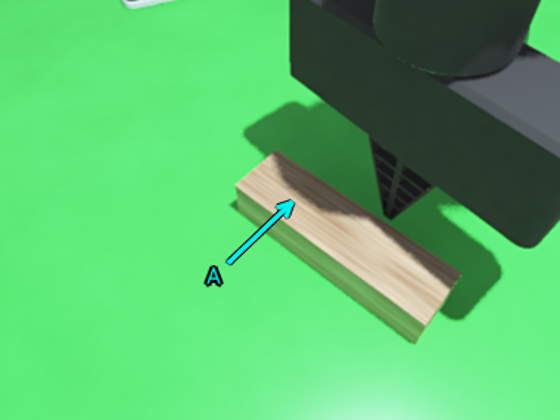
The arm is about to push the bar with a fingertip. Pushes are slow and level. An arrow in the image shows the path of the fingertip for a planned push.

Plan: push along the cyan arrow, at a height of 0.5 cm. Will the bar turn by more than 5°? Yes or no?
Yes
